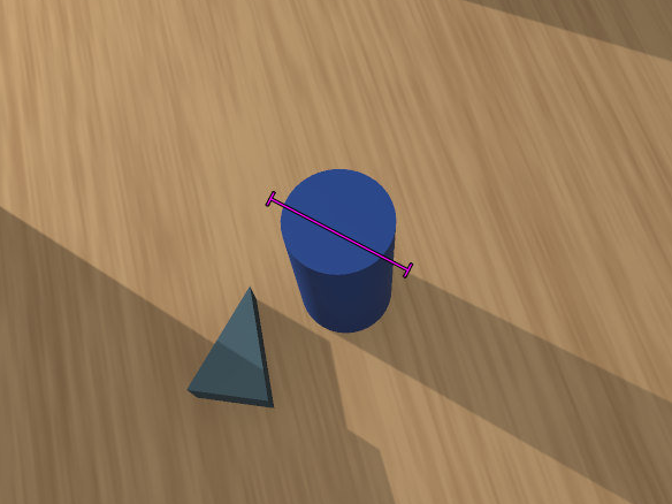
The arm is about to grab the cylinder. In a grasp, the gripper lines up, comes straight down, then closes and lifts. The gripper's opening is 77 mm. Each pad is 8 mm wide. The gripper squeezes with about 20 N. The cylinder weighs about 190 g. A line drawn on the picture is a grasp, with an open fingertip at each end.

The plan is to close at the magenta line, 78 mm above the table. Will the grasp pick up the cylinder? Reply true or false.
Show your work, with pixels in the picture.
Open fingertips: [270, 198] and [408, 270]
Way in: clear.
The fingers overlap it by 20 mm from their tips.
Width at the pads: 52 mm
Once gripped, the pads press on it head-on.
Weight: about 190 g
Center of mass: [342, 259], 1 mm horizontally from the middle of where it's gripped
The pads can hold that.
Answer: true
